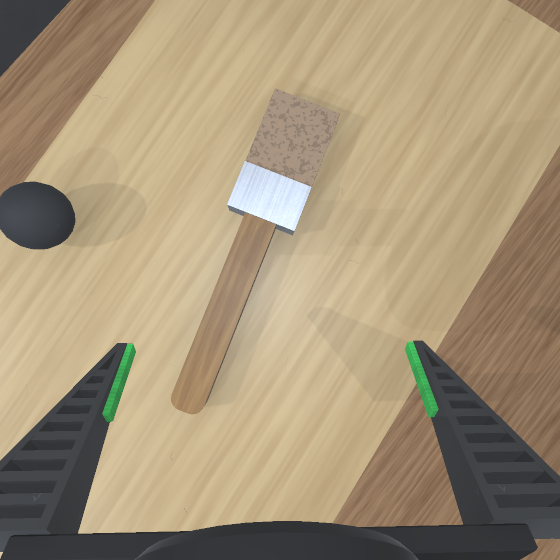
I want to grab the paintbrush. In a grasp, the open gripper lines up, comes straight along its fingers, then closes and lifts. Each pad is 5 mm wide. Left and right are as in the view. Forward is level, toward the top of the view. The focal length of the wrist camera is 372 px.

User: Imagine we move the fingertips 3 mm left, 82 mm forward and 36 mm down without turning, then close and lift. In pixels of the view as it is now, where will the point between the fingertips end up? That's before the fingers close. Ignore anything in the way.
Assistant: [264, 176]

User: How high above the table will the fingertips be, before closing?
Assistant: 24 mm

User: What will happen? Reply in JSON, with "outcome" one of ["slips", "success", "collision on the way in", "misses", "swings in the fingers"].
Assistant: {"outcome": "misses"}
